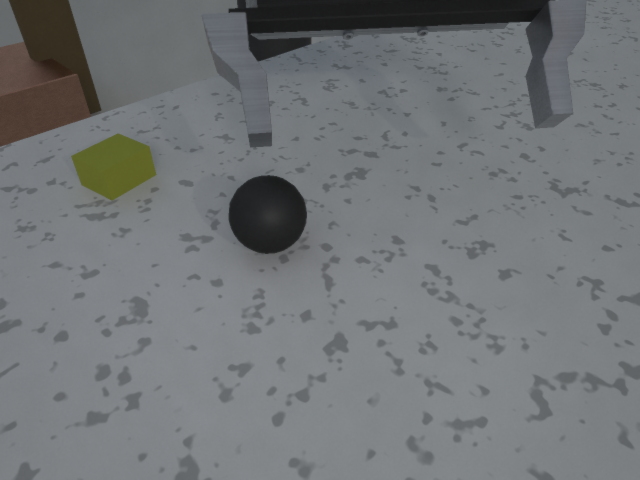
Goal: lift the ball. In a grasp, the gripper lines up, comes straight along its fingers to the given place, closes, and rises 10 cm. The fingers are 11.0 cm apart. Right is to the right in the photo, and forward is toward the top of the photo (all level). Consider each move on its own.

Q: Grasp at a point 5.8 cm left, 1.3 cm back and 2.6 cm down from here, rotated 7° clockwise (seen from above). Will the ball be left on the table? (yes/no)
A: no

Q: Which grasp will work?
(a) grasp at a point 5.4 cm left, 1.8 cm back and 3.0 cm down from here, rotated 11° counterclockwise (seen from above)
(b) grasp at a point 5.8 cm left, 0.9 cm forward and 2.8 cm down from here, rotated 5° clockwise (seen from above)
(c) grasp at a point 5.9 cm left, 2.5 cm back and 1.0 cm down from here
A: (a)

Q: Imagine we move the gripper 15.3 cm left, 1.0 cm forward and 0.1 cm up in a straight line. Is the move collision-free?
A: Yes

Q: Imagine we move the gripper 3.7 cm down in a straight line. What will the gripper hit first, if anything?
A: The ball

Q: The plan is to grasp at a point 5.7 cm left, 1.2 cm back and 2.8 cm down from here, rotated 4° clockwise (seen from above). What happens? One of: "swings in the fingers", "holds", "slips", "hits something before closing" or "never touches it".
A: holds

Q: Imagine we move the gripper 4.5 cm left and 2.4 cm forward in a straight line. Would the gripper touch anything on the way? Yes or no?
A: No
